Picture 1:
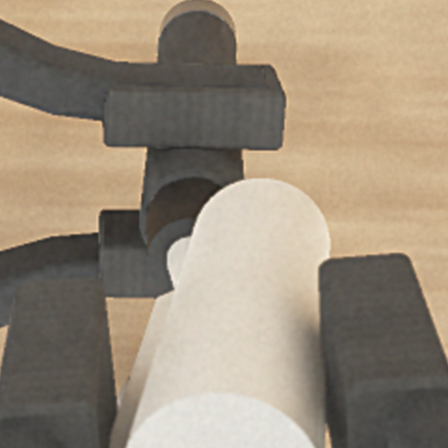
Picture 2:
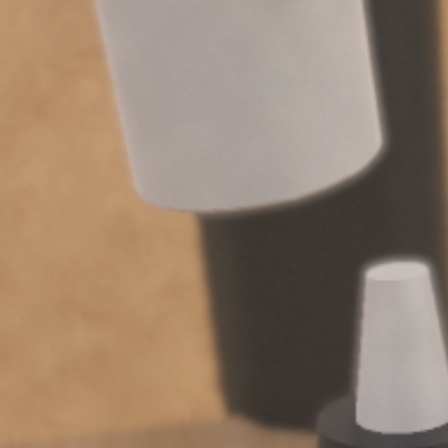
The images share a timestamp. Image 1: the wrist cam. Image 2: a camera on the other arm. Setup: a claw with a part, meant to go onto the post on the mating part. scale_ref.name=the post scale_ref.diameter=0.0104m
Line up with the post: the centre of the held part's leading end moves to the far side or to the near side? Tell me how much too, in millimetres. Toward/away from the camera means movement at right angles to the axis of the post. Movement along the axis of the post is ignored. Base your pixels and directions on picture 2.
near side, 6.6 mm
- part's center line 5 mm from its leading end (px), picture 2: x=241, y=71
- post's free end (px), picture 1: x=190, y=288

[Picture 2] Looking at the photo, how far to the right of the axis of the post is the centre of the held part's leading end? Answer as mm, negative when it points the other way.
-6.6

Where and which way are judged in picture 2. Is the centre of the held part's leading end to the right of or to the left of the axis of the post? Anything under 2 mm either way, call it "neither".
left
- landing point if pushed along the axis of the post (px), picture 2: x=265, y=246
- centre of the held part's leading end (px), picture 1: x=260, y=243
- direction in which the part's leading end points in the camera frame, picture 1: [0.19, -0.33, 0.92]
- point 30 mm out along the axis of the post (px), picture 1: x=187, y=429
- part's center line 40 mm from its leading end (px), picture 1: x=234, y=403
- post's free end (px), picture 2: x=397, y=271
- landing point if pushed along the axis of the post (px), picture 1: x=259, y=227
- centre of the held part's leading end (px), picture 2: x=258, y=167

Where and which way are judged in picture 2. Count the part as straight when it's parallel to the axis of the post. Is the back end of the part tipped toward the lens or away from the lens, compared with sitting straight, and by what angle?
Toward the lens, 5°

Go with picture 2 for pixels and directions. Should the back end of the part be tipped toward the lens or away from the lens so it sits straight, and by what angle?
Away from the lens, 5°

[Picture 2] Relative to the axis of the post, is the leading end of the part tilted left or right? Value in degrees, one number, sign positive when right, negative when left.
5

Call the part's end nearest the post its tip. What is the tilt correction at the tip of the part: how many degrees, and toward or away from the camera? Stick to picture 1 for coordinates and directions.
5° toward the camera

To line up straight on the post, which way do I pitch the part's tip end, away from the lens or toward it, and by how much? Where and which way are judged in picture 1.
Toward the lens, 5°
